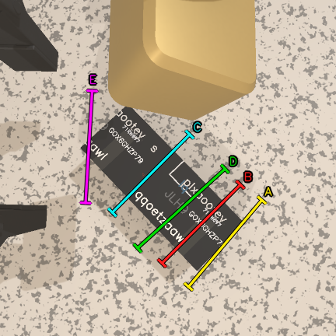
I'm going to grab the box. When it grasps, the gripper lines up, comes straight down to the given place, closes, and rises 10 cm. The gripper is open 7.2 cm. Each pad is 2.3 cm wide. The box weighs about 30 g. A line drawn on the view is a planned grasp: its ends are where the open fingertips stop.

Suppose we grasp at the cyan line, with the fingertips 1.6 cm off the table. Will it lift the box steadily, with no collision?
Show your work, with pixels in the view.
Open fingertips: (112, 212) and (189, 134)
Way in: clear.
The fingers overlap it by 1.3 cm from their tips.
Width at the pads: 4.0 cm
Once gripped, the pads press on it head-on.
Weight: about 30 g
Center of mass: (164, 187), 1.3 cm horizontally from the middle of where it's gripped
The pads can hold that.
Answer: Yes
